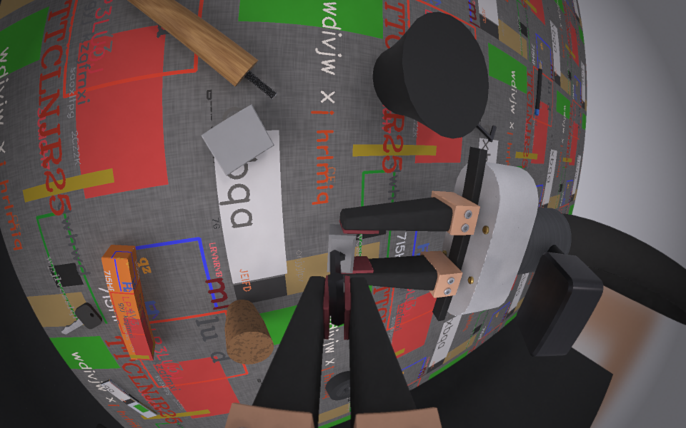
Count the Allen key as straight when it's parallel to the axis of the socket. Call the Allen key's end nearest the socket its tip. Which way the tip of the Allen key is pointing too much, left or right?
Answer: It points too much to the left.
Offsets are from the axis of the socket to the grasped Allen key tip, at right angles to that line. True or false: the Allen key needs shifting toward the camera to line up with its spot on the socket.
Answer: False
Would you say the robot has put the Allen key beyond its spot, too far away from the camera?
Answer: No
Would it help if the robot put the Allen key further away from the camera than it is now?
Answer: Yes
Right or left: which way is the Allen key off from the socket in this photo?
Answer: It's off to the left.
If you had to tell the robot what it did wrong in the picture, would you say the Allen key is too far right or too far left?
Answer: I'd say it's too far left.
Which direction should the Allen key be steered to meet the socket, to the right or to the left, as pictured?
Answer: It should be steered to the right.
